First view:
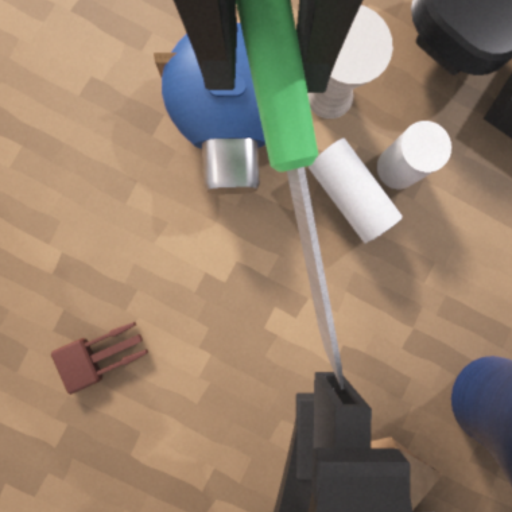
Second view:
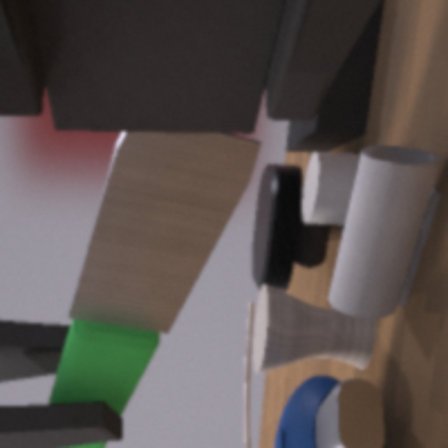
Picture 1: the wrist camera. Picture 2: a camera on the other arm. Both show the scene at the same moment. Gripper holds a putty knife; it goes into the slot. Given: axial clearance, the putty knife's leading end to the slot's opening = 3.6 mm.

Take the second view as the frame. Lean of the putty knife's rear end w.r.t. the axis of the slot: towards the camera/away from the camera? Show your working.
Leading end at (200, 127)
50 mm back along its center line: (129, 299)
If it were straight, that would be at (184, 263)
The difference has a component of 45.5 px towards the camera
At about 3.59 px/mm, that's 45.5 / 3.59 = 12.7 mm
Its rear end leans asin(12.7 / 50) = 15° that way, so its leading end points away from the camera
Answer: towards
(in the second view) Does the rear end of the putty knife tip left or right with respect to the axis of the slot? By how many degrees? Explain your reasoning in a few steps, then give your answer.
Leading end at (200, 127)
50 mm back along its center line: (129, 299)
If it were straight, that would be at (184, 263)
The difference has a component of 52.4 px left
At about 3.95 px/mm, that's 52.4 / 3.95 = 13.3 mm
Its rear end leans asin(13.3 / 50) = 15° that way, so its leading end points right
Answer: left, 15°
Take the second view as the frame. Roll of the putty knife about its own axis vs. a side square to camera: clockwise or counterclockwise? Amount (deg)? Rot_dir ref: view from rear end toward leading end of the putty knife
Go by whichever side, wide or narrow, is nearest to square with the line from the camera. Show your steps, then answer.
Across its leading end, its midline runs from (137, 110) to (259, 142)
Square to the camera, that would run from (139, 99) to (259, 154)
So it's rolled about 18° clockwise
Answer: clockwise, 18°
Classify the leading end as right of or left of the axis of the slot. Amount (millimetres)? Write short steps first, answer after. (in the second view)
Leading end at (200, 127), slot at (154, 112)
Gap along the axis ≈ 3.6 mm
Pushed straight in, it lands at (201, 112)
Its miss has a component of 46.9 px right
Scale that way ≈ 5.77 px/mm
Offset = 46.9 / 5.77 = 8.1 mm
Answer: right, 8.1 mm
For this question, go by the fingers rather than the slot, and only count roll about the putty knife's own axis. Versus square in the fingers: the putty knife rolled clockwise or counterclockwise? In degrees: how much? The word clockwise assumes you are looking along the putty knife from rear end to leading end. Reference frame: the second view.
counterclockwise, 2°
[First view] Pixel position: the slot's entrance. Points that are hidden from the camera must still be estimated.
(338, 386)
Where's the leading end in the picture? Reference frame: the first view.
(333, 367)
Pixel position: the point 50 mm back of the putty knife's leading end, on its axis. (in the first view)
(301, 206)
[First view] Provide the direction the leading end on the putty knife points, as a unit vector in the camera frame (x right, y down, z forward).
[0.22, 0.94, 0.25]
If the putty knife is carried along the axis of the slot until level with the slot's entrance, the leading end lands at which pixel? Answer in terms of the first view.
(333, 378)
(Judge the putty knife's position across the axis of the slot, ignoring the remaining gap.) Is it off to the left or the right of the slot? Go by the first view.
left
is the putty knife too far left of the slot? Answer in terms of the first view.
yes
